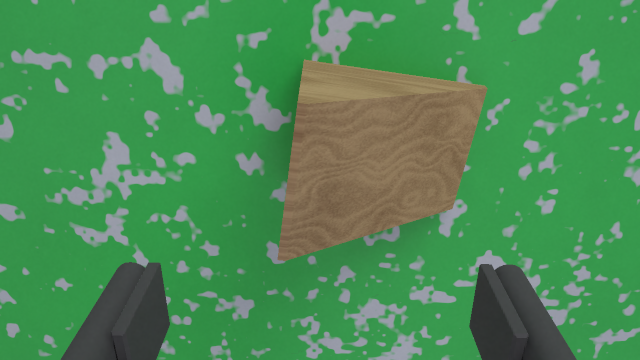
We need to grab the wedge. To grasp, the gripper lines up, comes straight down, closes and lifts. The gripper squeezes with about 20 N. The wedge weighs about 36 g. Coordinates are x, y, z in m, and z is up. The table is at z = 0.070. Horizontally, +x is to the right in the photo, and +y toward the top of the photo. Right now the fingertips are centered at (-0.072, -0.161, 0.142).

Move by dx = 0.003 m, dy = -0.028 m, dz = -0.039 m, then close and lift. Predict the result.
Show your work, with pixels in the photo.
Open fingertips: (224, 286) and (433, 287)
Their height above the table: 0.032 m
Way in: clear.
Between the pads: nothing. They close 0.008 m to the side of it.
Answer: The fingers miss it, and close on air.

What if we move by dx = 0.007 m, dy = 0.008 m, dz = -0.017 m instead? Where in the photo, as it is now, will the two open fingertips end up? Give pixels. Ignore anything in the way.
(211, 217) and (486, 219)

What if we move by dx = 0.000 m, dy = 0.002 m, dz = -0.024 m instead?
(193, 224) and (447, 225)

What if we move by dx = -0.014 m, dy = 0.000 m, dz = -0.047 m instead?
(162, 189) and (378, 190)

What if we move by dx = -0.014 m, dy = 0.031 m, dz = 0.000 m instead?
(61, 152) and (413, 154)
